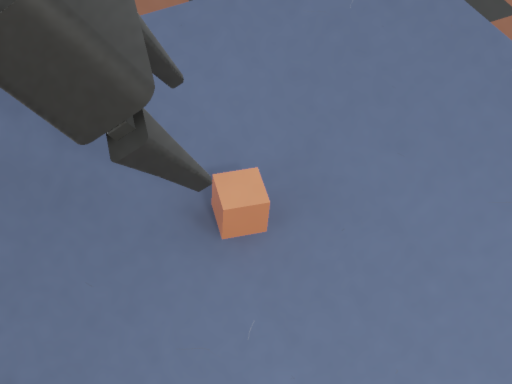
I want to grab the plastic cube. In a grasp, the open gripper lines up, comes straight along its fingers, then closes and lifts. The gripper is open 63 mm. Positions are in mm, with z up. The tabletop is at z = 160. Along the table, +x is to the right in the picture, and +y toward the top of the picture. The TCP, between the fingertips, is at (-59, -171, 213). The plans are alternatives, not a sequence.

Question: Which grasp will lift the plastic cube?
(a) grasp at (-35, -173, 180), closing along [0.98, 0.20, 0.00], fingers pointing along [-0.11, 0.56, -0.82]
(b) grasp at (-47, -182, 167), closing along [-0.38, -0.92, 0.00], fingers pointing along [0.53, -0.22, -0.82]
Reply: (a)
